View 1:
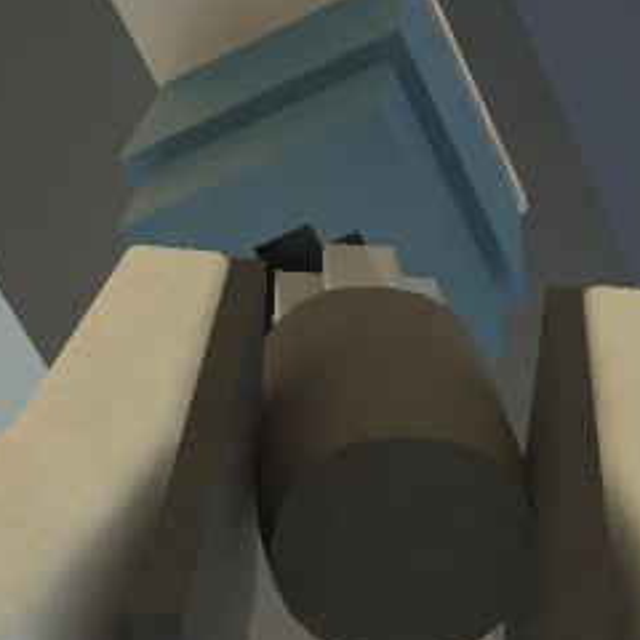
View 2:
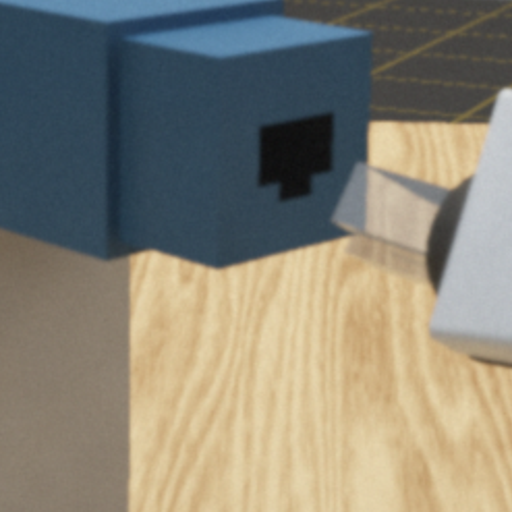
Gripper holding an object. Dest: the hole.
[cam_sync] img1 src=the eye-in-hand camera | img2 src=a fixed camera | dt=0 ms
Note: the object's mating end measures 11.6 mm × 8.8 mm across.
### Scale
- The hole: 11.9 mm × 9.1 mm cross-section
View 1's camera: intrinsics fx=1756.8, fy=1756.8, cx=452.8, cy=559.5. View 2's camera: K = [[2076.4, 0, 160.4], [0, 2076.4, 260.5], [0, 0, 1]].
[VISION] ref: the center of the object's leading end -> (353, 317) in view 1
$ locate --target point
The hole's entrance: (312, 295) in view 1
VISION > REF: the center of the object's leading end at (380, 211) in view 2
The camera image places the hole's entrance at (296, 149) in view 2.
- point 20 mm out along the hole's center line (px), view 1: (291, 391)
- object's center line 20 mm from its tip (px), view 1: (375, 416)
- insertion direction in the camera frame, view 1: [0.01, -0.49, 0.87]
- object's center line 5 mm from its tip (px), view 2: (412, 221)
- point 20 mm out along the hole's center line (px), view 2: (435, 181)
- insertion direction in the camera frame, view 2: [-0.68, -0.20, 0.71]
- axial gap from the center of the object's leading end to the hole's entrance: 17.9 mm
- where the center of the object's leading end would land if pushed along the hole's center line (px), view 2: (256, 180)
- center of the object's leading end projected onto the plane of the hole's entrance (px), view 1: (365, 237)
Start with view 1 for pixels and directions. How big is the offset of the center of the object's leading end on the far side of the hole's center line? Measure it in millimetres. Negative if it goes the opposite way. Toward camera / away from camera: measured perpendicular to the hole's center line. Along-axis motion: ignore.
-5.8
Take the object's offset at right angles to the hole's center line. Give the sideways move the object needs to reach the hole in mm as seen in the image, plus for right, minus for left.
-3.4 mm
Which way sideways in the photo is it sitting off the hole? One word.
right
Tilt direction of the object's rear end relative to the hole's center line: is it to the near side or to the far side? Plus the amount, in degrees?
4.7° to the near side
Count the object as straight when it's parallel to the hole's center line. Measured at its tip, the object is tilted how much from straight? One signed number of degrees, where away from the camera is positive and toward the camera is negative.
+4.7°
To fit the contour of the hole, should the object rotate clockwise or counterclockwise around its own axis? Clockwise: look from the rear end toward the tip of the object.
counterclockwise
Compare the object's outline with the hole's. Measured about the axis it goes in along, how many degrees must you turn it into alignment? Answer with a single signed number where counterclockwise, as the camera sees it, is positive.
+29.9 degrees
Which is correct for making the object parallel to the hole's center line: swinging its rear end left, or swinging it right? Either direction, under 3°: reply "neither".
left
